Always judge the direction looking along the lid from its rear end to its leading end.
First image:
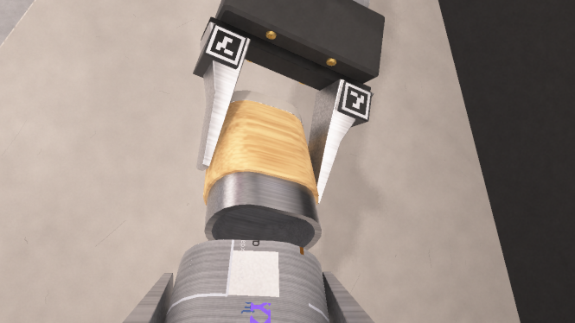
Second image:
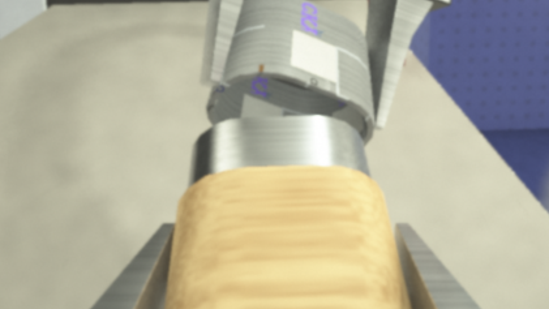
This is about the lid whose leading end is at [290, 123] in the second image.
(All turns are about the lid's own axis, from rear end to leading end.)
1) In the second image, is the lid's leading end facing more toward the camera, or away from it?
toward
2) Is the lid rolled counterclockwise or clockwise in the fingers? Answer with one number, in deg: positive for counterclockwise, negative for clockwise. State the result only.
+3
